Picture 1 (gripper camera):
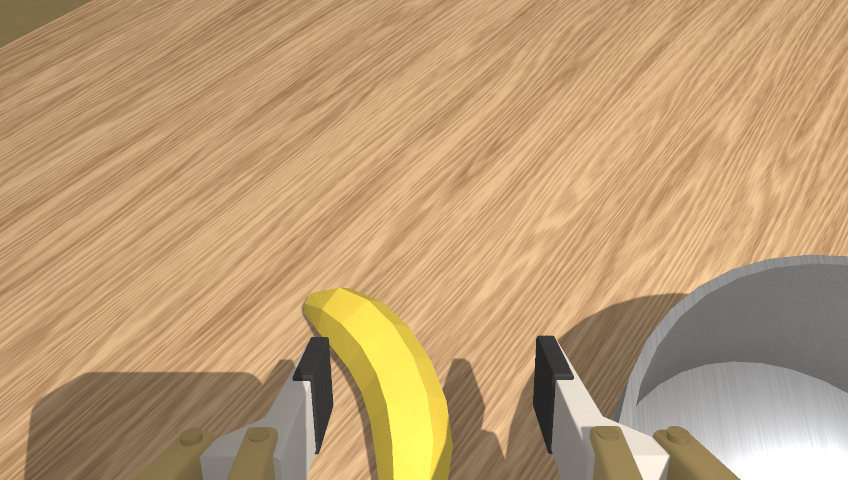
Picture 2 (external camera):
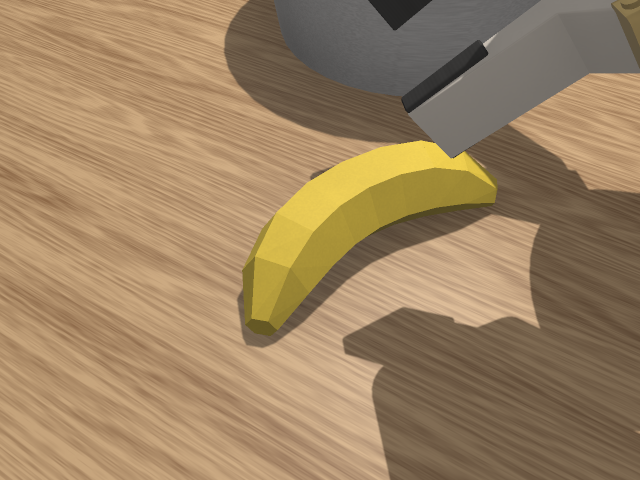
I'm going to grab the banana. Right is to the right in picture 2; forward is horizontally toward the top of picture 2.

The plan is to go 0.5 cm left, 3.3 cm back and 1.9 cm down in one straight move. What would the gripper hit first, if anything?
Nothing
